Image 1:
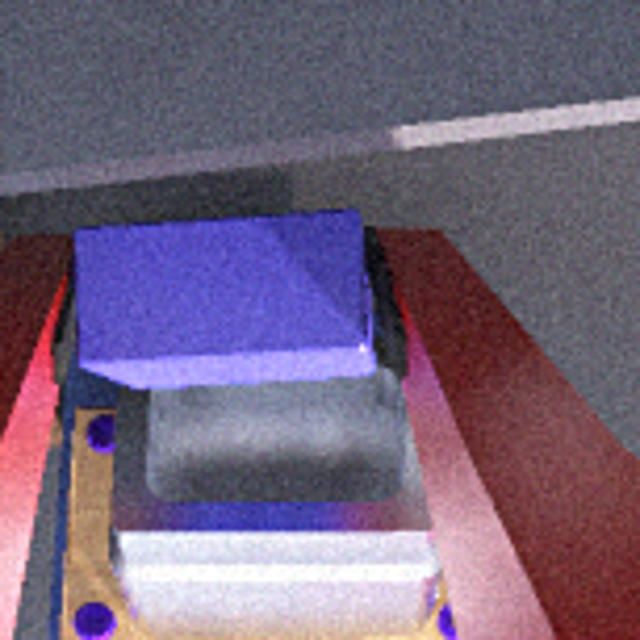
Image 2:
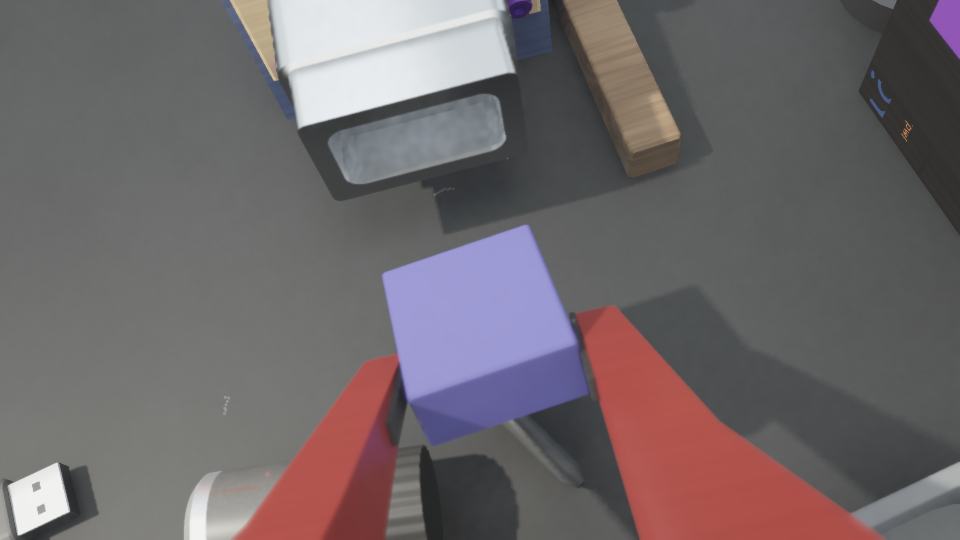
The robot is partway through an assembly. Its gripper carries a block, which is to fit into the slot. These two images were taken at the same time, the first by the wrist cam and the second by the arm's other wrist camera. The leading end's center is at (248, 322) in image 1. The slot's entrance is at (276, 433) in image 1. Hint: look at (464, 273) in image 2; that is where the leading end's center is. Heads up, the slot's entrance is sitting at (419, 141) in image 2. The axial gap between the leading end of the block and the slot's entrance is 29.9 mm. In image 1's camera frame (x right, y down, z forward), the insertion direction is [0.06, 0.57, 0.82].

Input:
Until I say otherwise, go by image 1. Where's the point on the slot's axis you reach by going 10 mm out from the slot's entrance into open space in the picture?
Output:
(274, 401)
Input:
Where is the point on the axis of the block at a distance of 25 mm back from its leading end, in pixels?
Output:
(223, 294)
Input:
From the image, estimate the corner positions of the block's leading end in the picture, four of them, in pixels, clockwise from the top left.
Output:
(130, 274), (363, 259), (370, 370), (134, 384)
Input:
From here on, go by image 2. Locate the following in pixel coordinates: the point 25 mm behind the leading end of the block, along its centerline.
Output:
(495, 374)
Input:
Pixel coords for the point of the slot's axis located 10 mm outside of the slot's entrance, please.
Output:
(429, 183)
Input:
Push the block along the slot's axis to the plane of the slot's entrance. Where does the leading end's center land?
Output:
(432, 140)
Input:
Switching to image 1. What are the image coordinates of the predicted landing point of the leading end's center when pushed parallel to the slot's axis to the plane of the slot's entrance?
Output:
(257, 428)
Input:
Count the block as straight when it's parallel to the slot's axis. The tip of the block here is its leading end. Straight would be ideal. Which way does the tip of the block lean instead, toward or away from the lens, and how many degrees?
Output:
Away from the lens, 21.0°
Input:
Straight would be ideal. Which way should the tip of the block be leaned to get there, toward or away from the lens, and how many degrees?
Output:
Toward the lens, 21.0°
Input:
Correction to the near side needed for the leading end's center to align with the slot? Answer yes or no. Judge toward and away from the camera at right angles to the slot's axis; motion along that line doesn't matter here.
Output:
Yes
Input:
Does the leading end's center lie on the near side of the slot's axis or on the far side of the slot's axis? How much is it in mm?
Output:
Far side, 0.9 mm
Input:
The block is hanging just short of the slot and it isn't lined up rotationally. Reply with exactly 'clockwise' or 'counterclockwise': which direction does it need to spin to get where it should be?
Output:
clockwise
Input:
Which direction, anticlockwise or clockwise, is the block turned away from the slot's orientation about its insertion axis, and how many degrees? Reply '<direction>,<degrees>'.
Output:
anticlockwise,2.0
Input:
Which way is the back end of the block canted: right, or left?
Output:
It's canted left.
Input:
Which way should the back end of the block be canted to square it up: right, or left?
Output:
It should be canted right.
